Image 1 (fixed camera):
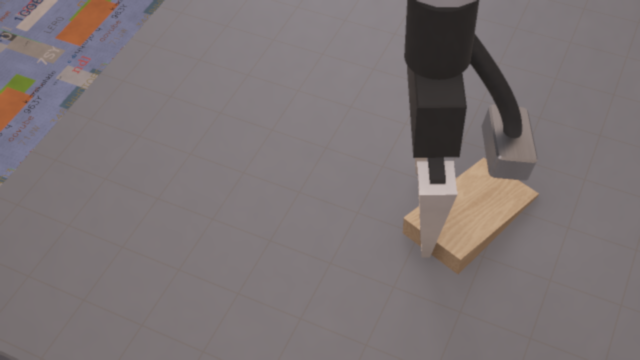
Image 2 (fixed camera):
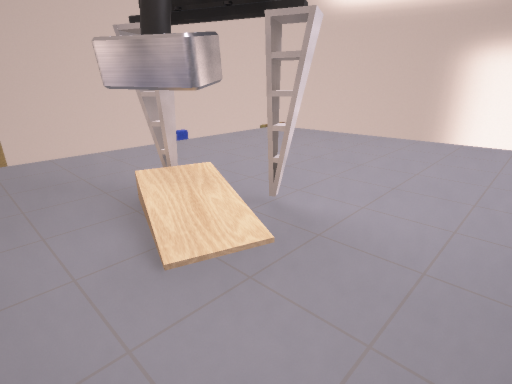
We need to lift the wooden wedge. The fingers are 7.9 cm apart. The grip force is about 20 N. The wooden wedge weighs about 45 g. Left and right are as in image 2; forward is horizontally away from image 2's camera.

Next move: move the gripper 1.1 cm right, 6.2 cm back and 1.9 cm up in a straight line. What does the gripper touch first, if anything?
The wooden wedge
